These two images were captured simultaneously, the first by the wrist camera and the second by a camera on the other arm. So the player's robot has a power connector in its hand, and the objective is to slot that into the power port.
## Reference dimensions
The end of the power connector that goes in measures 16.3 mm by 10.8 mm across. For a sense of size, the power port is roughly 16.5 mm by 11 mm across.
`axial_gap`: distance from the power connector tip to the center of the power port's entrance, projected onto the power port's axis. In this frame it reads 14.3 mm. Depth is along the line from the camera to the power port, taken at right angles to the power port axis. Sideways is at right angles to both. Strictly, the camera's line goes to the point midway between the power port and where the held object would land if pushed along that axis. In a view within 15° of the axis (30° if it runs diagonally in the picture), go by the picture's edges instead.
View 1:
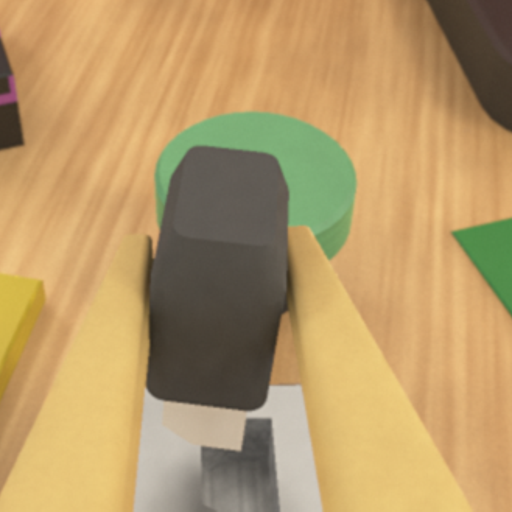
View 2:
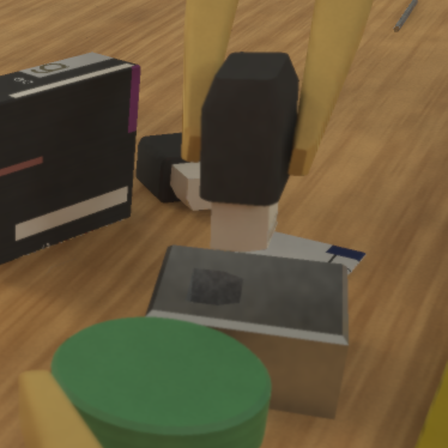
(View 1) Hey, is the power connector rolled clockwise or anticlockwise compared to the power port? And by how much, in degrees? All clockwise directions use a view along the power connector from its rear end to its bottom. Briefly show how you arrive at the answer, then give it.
Across its bottom, its midline runs from (167, 391) to (244, 401)
Matched to the power port, that would run from (166, 395) to (244, 397)
So it's rolled about 7° clockwise
=> 7° clockwise
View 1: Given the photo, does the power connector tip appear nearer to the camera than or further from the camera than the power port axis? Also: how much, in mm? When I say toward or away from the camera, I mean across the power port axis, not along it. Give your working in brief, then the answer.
View 1: bottom at (205, 396), power port at (238, 466)
View 2: bottom at (245, 235), power port at (215, 287)
Let g be the gap along the axis, d the offset away from view 1's camera, and s the offset to the right in view 1
s ≈ -4.9 mm
In view 1 it looks 8.9 mm out along the axis: 0.53 g + 0.85 d + 0.03 s = 8.9
In view 2 it looks 11.7 mm out along the axis: 0.89 g - 0.46 d + 0.05 s = 11.7
Solving: g = 14.3 mm, d = 1.7 mm
=> 1.7 mm further
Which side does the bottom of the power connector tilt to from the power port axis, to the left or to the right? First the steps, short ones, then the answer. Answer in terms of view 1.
Bottom at (205, 396)
30 mm back along its center line: (223, 237)
If it were straight, that would be at (205, 244)
The difference has a component of 17.4 px to the right
At about 8.38 px/mm, that's 17.4 / 8.38 = 2.1 mm
Its rear end leans asin(2.1 / 30) = 4° that way, so its bottom points to the left
=> Left
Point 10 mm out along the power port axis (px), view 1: (240, 426)
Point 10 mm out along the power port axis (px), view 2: (220, 246)
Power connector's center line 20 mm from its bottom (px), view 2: (248, 146)
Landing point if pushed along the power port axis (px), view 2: (237, 294)
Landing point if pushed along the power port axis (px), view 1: (205, 454)
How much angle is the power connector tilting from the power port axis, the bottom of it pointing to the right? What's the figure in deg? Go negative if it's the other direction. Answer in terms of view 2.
4
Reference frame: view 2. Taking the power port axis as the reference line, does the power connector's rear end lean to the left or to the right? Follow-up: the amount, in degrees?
4° left
